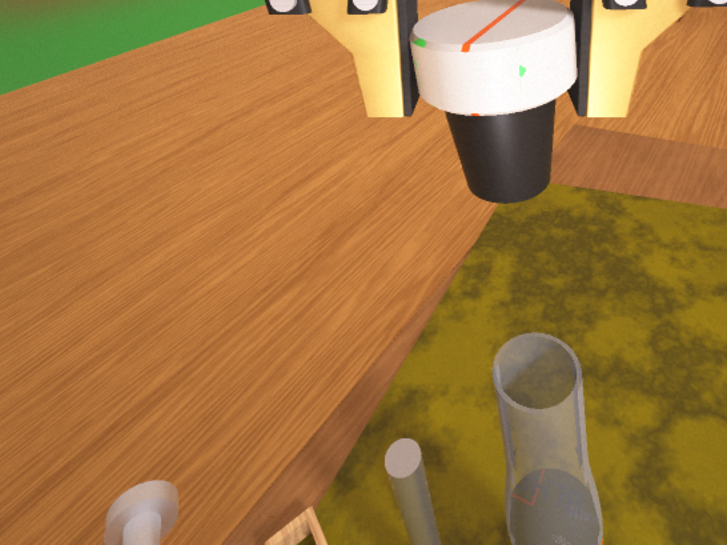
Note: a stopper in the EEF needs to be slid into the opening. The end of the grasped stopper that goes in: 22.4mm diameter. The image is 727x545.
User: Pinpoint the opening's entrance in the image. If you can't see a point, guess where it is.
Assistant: (536, 370)
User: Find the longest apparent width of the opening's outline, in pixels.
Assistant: 80
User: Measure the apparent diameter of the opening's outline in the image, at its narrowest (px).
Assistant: 72
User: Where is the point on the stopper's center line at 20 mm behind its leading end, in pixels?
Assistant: (498, 93)
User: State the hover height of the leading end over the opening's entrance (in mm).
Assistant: 76.1
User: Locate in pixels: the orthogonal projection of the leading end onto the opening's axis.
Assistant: (509, 143)
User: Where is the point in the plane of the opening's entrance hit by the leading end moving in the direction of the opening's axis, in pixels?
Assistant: (537, 419)
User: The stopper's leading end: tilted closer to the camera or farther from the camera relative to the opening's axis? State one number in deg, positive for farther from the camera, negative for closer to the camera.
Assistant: 0
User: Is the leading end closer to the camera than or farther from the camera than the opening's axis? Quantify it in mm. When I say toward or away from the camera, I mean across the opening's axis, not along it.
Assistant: 14.3 mm closer
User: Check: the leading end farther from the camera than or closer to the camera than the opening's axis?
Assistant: Closer
